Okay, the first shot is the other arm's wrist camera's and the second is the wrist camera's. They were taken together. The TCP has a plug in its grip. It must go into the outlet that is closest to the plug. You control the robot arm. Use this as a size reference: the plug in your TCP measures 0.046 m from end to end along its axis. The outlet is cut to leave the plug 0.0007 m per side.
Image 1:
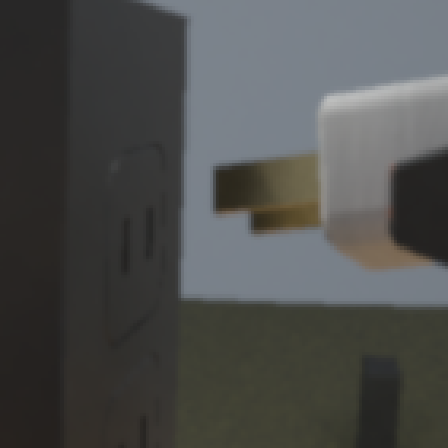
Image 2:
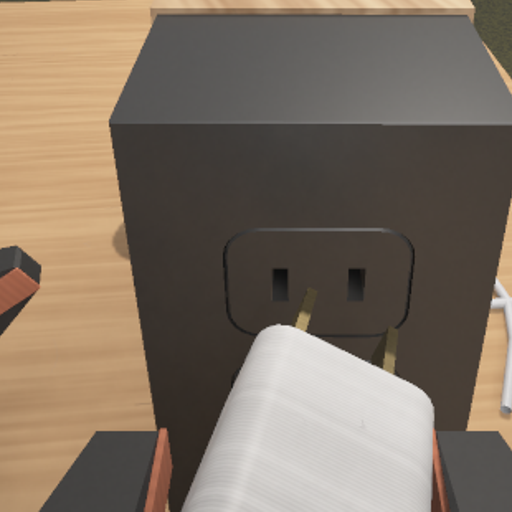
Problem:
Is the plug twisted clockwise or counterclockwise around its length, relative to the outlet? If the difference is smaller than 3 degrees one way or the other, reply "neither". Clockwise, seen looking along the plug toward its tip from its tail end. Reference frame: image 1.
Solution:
Clockwise

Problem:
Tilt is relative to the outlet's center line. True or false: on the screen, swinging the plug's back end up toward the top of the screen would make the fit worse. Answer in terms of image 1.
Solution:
True

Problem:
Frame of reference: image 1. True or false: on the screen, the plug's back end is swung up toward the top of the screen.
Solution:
True

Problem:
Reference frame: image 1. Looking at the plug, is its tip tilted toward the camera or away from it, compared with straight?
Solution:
away

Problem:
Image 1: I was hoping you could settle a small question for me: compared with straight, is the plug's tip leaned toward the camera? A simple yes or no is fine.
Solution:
No

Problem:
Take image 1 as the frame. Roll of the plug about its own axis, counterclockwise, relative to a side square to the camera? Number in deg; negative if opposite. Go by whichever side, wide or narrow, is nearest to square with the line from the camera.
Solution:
-16

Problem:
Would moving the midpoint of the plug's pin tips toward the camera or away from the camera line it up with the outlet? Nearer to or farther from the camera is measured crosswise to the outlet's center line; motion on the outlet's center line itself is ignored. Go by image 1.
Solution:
Toward
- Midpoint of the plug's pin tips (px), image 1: (232, 202)
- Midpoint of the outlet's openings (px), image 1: (138, 240)
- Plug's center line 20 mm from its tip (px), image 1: (374, 184)
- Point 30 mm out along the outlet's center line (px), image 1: (360, 252)
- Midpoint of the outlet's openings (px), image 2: (318, 285)
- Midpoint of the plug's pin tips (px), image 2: (345, 322)
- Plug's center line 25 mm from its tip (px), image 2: (311, 469)
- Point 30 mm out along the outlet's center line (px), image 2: (324, 466)
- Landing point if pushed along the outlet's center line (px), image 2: (340, 261)
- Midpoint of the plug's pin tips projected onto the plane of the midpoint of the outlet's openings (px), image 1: (145, 197)

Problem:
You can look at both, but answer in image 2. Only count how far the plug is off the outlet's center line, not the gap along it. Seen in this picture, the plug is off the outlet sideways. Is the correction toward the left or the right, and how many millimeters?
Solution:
Toward the left, 3.9 mm

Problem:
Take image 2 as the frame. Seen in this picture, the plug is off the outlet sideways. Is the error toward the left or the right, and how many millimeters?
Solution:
Toward the right, 3.9 mm
